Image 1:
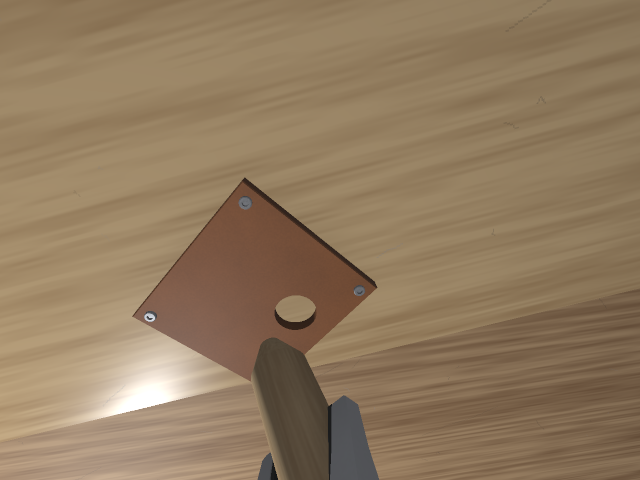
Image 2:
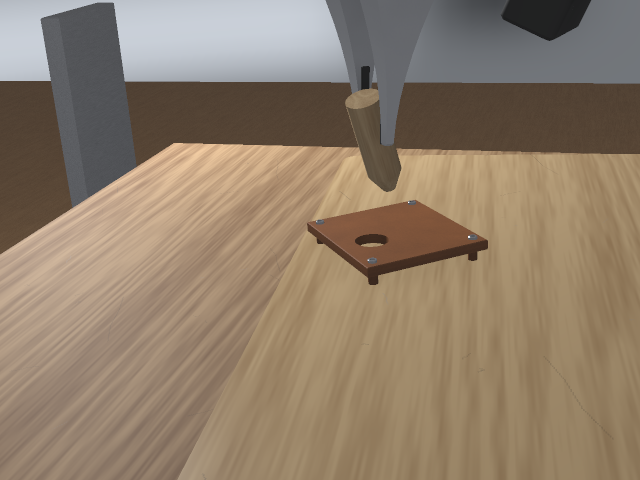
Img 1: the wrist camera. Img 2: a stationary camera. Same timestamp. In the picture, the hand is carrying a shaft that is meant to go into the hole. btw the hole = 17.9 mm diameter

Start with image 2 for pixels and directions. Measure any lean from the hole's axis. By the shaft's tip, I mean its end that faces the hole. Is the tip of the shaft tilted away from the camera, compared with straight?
Yes
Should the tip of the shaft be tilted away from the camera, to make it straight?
No
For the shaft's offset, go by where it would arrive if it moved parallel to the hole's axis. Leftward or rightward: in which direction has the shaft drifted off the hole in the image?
Rightward
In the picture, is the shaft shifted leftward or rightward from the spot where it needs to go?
It's shifted rightward.
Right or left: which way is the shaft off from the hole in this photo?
It's off to the right.
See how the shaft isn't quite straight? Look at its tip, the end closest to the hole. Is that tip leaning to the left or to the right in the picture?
Right
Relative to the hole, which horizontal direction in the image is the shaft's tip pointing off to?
Right
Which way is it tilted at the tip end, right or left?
right
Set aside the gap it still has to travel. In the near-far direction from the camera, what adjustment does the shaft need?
Move it nearer the camera.
